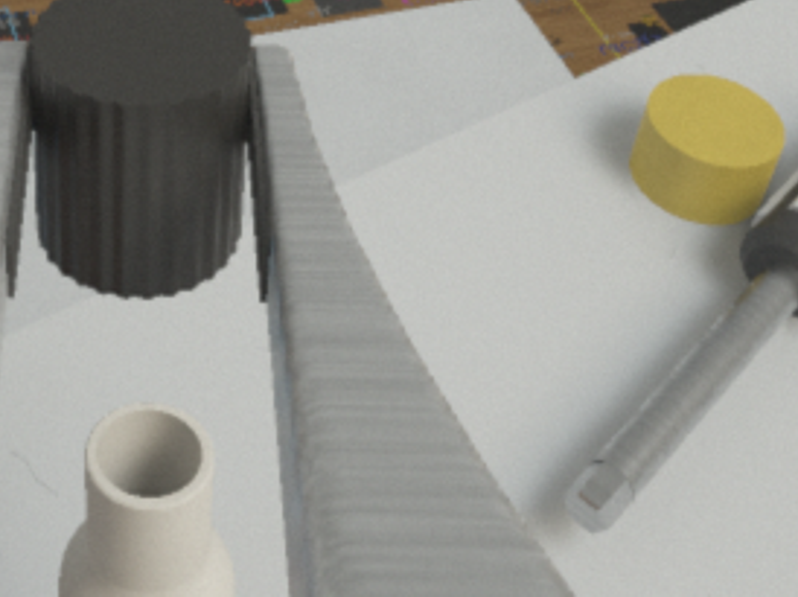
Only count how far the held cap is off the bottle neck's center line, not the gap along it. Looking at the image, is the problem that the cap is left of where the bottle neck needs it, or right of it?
It's left of it.

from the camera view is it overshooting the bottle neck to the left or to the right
to the left

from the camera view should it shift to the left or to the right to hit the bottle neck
to the right

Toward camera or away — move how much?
2.9 mm away from the camera.
